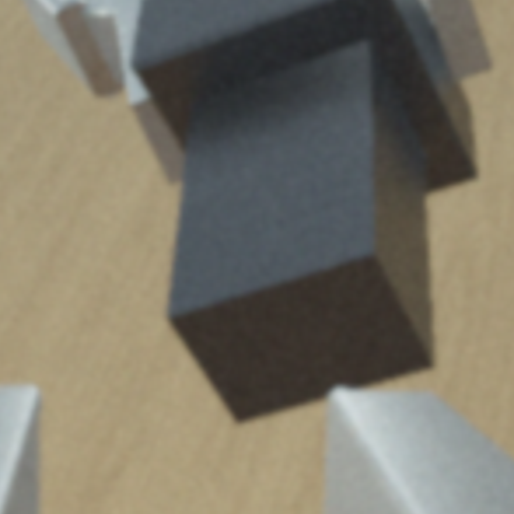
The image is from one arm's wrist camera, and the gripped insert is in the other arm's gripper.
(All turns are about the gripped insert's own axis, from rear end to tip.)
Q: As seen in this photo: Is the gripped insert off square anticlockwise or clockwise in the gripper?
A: anticlockwise
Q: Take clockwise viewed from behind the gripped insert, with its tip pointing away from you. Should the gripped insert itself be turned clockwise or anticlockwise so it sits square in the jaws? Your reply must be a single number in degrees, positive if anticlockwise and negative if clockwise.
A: 5
